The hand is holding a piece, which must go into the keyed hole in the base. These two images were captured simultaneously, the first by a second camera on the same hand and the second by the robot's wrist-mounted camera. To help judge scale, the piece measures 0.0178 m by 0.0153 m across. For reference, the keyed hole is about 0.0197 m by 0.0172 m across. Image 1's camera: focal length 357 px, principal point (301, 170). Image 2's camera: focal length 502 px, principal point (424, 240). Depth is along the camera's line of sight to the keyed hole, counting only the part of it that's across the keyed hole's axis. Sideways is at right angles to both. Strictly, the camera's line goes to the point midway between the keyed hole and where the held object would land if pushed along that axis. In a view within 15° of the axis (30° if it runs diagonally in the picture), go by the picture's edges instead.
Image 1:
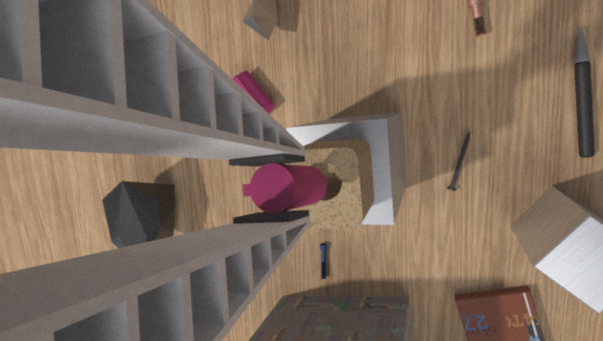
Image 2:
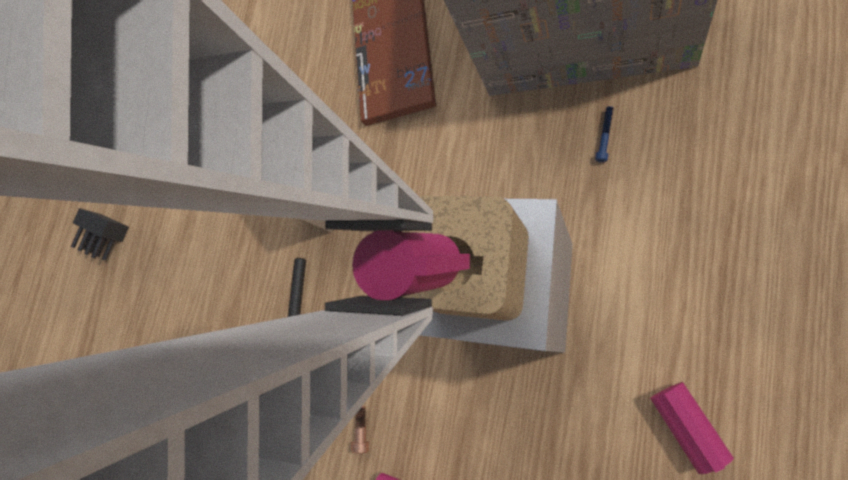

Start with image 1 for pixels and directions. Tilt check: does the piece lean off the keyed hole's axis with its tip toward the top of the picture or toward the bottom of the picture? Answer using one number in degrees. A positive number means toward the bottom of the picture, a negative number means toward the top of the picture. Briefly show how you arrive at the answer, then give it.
Tip at (308, 185)
30 mm back along its center line: (275, 188)
If it were straight, that would be at (277, 207)
The difference has a component of 18.4 px toward the top of the picture
At about 3.06 px/mm, that's 18.4 / 3.06 = 6.0 mm
Its tail end leans asin(6.0 / 30) = 12° that way, so its tip points toward the bottom of the picture
Answer: +12
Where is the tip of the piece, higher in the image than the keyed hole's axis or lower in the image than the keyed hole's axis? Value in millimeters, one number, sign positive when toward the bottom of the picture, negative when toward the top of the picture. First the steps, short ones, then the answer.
Tip at (308, 185), keyed hole at (322, 181)
Gap along the axis ≈ 15.2 mm
Pushed straight in, it lands at (319, 177)
Its miss has a component of 3.9 px toward the top of the picture
Scale that way ≈ 2.26 px/mm
Offset = 3.9 / 2.26 = 1.7 mm
Answer: -1.7
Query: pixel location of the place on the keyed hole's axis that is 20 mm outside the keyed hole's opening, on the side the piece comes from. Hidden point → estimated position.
(307, 193)
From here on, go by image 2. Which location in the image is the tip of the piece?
(434, 260)
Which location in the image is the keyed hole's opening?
(447, 263)
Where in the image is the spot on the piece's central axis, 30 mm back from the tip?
(388, 264)
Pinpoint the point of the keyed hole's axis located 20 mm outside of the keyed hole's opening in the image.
(425, 250)
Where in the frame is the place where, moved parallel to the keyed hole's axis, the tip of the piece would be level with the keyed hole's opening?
(450, 269)
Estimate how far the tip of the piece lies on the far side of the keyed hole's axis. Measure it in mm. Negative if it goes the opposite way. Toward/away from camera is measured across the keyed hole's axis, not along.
-1.7
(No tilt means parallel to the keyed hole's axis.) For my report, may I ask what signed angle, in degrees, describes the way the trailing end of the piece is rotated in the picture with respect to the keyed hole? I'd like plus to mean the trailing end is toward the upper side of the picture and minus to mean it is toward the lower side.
-11°
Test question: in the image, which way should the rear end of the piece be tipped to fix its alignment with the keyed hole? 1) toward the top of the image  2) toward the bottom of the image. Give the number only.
1
